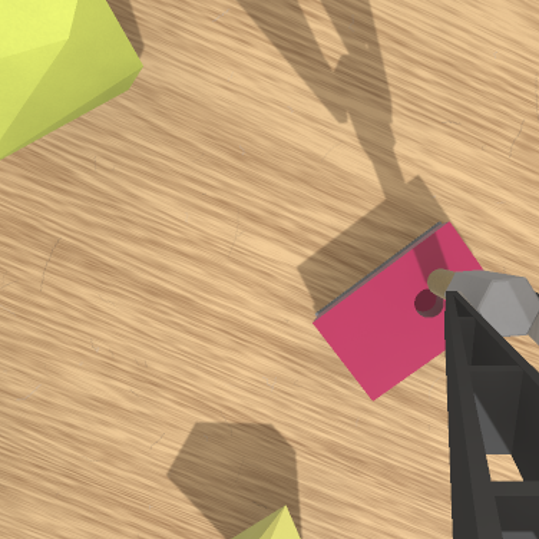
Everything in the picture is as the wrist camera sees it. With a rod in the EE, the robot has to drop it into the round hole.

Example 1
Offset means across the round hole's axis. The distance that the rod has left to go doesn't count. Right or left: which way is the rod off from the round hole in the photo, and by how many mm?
Right, 4 mm
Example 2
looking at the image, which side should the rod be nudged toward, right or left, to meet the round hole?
left
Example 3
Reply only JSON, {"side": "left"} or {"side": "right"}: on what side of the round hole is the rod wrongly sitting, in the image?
{"side": "right"}
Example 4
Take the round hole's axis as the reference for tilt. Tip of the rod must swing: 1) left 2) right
2
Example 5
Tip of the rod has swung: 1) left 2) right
1
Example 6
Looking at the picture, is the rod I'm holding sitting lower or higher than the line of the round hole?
higher
